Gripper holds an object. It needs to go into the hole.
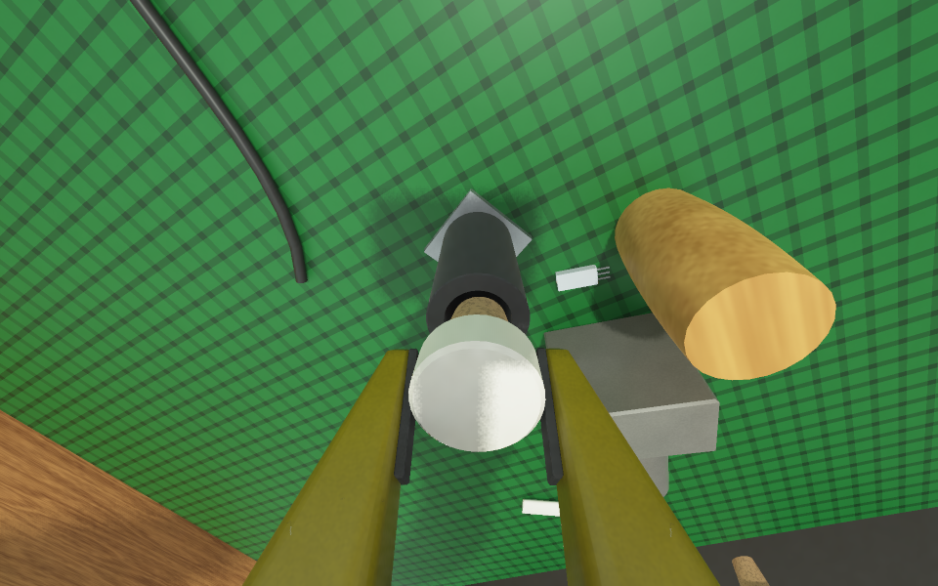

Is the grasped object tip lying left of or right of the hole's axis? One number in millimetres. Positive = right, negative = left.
0

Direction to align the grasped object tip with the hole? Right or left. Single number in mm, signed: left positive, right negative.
0

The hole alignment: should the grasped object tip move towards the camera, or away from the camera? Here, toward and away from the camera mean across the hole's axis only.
away

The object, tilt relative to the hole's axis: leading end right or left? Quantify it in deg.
1° right

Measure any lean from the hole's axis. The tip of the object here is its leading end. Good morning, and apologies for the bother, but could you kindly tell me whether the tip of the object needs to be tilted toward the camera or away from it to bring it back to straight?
Toward

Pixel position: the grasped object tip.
x=479, y=321

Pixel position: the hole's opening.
x=477, y=320

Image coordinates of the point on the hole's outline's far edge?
x=478, y=348

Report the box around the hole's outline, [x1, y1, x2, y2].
[443, 290, 512, 348]

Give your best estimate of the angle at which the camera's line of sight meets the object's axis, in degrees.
27

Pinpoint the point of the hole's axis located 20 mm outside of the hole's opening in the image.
x=478, y=365

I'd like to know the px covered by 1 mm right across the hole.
3.4

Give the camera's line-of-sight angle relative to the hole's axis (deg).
32

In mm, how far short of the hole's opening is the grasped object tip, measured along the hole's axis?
2 mm

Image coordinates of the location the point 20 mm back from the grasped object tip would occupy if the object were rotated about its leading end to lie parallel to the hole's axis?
x=480, y=367

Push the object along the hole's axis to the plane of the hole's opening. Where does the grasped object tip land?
x=479, y=316
